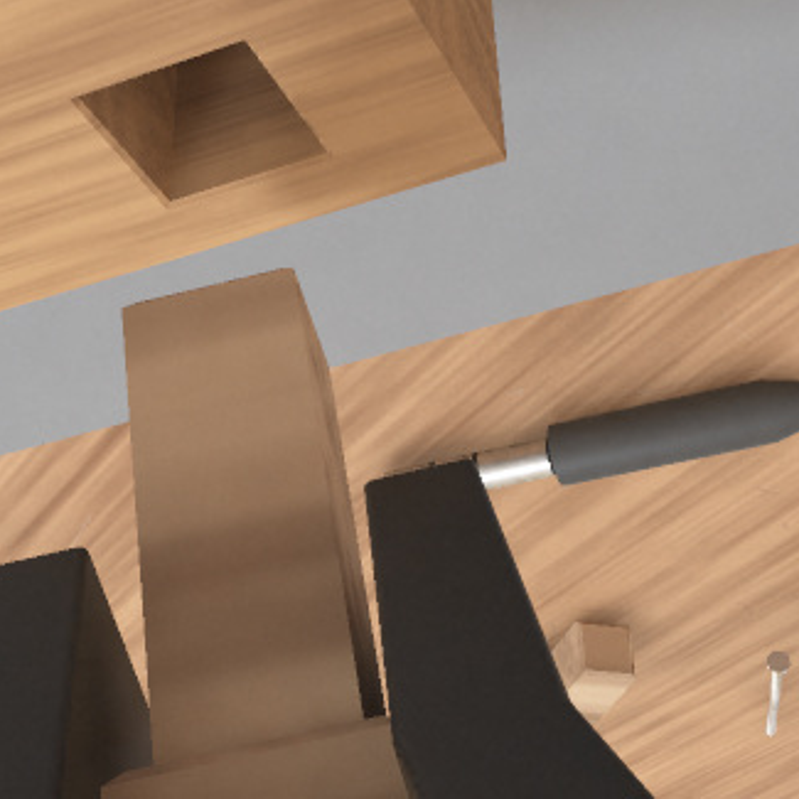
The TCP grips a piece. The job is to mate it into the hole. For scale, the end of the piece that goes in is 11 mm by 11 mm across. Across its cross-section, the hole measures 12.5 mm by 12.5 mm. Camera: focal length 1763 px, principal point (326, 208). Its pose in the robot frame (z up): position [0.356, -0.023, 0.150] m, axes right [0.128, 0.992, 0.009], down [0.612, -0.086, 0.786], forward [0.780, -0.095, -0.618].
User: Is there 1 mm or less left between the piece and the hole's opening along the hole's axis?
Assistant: No
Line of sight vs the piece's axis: 52 degrees
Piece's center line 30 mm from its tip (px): (280, 773)
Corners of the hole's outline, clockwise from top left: (77, 100), (244, 44), (327, 156), (169, 205)

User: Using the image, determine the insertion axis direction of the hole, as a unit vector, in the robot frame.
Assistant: [0.00, 0.00, -1.00]

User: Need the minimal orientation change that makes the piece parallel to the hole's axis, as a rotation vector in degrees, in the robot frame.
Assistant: [7, 2, 0]

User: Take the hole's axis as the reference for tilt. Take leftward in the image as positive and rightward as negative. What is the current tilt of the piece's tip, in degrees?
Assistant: 7°

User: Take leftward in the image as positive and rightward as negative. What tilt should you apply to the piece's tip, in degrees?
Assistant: -7°

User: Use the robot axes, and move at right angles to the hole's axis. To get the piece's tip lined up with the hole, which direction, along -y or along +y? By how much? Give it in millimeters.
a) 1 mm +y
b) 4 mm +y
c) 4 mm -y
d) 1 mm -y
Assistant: d

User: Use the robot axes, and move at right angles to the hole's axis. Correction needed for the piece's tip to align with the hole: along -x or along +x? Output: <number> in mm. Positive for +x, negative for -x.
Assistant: -4

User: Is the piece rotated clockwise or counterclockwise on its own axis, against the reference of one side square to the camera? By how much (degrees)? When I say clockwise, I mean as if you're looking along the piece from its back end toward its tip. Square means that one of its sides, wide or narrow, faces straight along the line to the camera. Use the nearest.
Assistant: Counterclockwise, 10 degrees
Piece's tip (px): (227, 329)
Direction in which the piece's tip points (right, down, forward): [-0.13, -0.74, 0.66]

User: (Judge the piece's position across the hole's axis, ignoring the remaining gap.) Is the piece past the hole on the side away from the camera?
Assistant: Yes

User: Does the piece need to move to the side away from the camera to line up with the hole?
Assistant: No
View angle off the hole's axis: 49 degrees

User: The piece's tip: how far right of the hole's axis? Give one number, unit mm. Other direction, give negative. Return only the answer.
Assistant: +2

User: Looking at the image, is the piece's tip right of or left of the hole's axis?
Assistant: Right
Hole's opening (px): (205, 129)
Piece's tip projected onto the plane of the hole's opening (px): (232, 160)

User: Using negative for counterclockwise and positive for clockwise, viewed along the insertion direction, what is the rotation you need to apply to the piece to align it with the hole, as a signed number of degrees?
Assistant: -14°

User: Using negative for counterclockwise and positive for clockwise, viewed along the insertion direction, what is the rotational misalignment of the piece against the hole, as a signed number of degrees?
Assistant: +14°
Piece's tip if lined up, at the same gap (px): (197, 299)

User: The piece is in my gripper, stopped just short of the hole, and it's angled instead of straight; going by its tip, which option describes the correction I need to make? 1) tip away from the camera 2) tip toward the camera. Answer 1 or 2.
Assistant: 2

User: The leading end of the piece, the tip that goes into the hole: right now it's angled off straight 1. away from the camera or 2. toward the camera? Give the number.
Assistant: 1
